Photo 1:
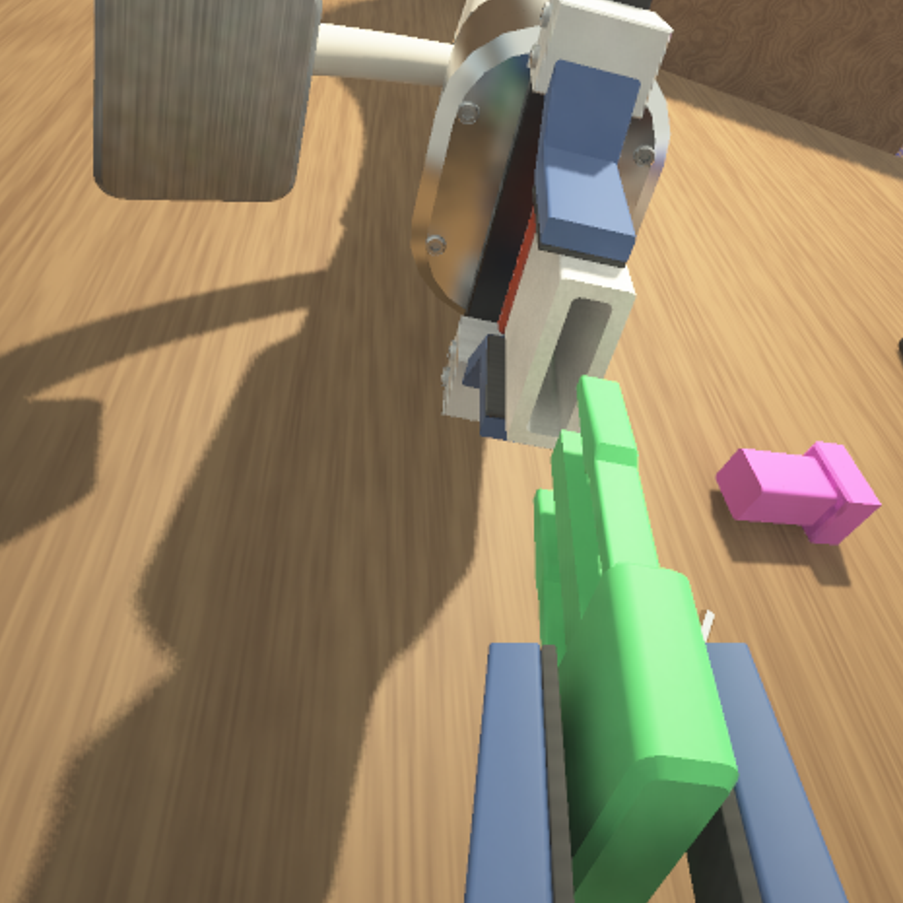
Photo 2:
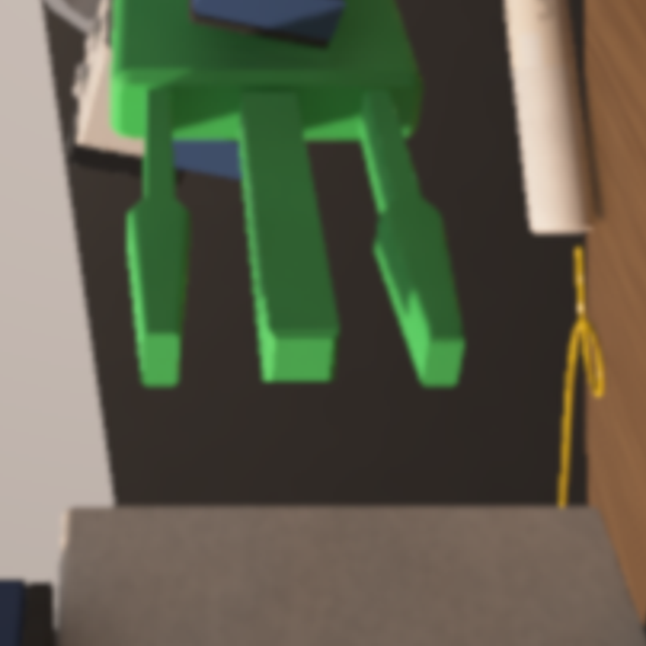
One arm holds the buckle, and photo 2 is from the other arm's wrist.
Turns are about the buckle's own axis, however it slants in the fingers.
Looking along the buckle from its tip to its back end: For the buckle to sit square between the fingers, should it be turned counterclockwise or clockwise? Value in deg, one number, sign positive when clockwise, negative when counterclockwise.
13
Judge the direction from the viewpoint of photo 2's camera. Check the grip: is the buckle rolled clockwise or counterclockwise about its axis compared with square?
counterclockwise
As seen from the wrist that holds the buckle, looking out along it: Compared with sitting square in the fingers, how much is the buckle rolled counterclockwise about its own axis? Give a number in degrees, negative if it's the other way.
-13
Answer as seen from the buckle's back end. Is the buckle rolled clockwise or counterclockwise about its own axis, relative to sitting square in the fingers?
clockwise
